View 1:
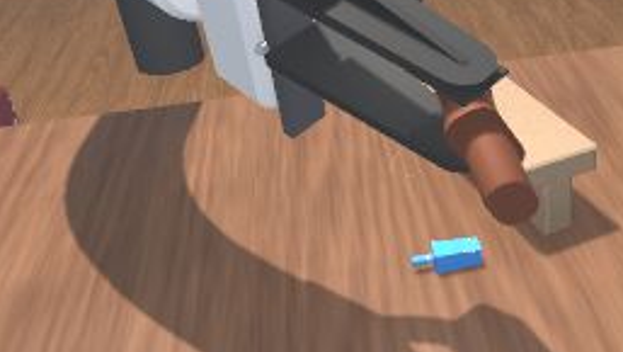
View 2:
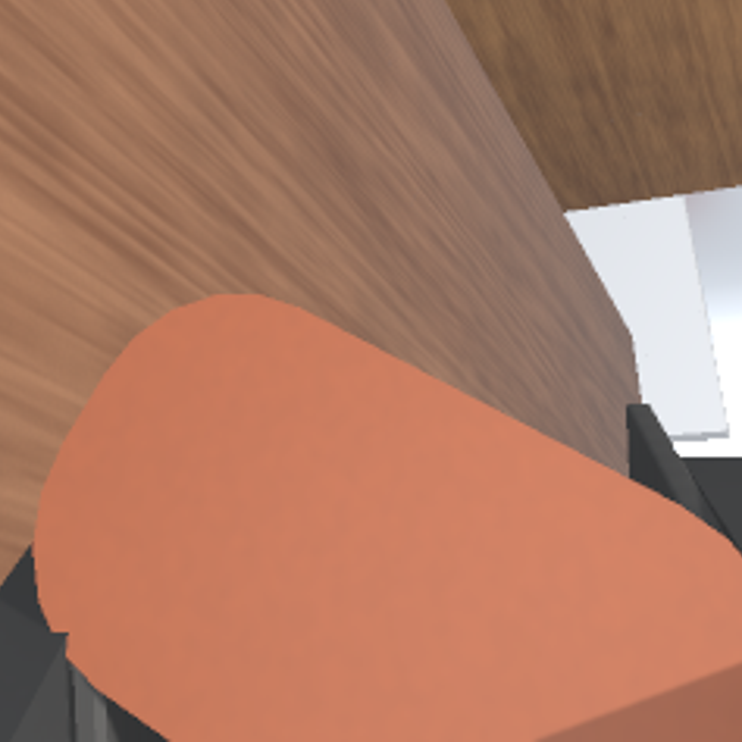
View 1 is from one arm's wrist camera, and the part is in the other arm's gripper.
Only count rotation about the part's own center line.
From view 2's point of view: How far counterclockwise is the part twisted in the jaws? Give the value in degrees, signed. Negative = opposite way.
-29
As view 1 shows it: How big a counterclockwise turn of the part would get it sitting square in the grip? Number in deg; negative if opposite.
-29
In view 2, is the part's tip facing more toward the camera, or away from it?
Away
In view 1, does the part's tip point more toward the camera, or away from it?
Toward
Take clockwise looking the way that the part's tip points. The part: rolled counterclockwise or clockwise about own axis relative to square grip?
Clockwise
